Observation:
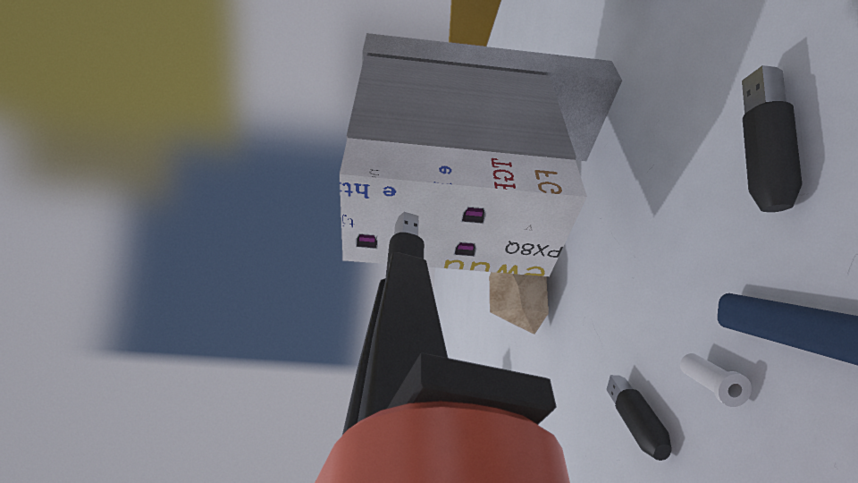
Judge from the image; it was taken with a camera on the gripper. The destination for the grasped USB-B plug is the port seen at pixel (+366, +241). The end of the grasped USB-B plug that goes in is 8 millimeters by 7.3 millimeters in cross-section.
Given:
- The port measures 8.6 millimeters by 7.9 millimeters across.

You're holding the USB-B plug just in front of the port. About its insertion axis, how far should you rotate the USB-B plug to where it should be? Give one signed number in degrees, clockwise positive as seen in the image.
-14°
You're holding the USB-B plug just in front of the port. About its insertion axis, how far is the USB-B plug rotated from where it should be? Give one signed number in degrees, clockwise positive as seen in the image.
+14°
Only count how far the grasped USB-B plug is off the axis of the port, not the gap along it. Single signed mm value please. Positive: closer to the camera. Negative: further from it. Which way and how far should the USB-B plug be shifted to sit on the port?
-23.8
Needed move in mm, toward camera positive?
-23.8 mm
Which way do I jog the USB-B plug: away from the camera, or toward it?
away
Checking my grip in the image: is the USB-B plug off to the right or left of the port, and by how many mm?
Right, 15.4 mm
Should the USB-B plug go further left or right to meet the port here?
left
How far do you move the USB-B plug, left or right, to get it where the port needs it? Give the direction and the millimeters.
15.4 mm left
